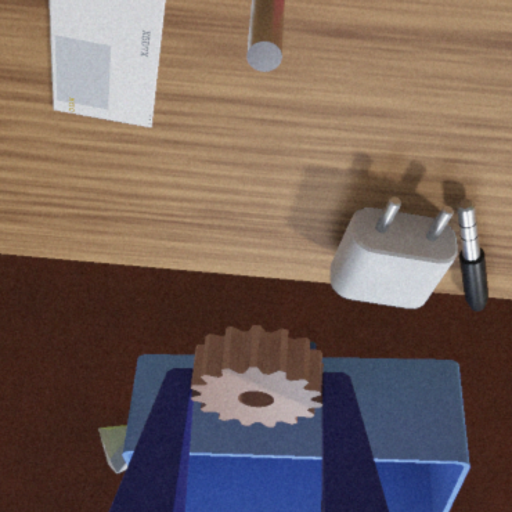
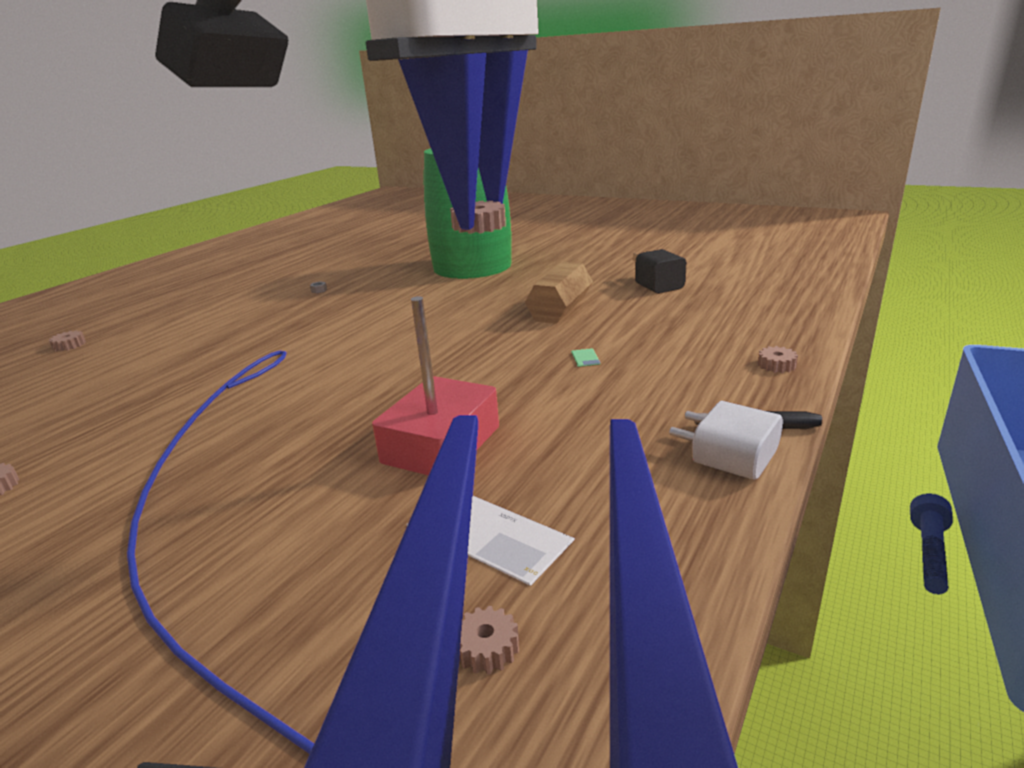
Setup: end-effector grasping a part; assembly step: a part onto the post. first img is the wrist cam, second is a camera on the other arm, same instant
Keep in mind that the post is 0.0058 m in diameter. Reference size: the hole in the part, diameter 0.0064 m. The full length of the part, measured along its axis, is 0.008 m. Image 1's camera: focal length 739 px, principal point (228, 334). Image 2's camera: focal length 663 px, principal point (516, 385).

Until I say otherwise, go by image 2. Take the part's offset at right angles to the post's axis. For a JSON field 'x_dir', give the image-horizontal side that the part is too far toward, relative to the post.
right
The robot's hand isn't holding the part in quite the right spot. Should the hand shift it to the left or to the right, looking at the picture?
It should shift it to the left.
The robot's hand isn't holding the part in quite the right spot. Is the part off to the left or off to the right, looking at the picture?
It's off to the right.
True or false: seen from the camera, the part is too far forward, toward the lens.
True
